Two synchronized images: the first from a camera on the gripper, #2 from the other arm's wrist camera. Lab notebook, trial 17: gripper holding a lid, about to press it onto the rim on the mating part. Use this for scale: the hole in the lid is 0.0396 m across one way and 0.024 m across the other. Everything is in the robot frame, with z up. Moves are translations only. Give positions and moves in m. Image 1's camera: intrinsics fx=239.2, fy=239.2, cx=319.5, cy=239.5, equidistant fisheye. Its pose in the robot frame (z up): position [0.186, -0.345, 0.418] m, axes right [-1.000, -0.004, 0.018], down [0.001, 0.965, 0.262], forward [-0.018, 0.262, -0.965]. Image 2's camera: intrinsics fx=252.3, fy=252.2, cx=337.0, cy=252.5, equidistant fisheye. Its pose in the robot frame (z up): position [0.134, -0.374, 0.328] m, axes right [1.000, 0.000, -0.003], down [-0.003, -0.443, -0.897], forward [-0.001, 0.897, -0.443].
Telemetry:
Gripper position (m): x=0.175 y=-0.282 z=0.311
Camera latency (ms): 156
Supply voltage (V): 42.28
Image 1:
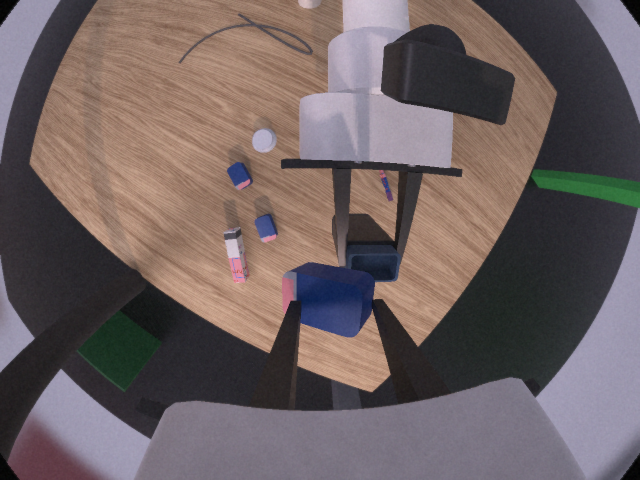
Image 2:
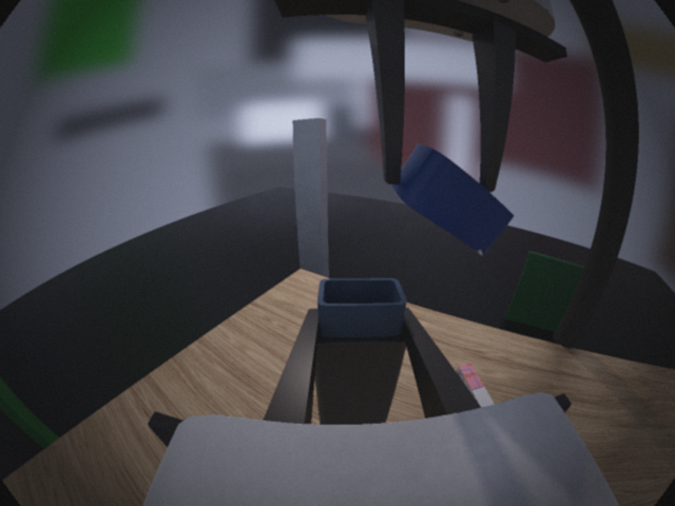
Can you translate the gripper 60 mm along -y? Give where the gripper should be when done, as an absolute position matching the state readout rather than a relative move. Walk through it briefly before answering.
Now at x=0.175 y=-0.282 z=0.311
Move by x=0.000 y=-0.060 z=0.000
x: 0.175 + 0.000 = 0.175
y: -0.282 - 0.060 = -0.342
z: 0.311 + 0.000 = 0.311
Answer: x=0.175 y=-0.342 z=0.311

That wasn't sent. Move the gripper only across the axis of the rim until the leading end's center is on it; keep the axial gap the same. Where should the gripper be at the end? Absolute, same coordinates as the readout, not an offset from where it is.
x=0.145 y=-0.279 z=0.311
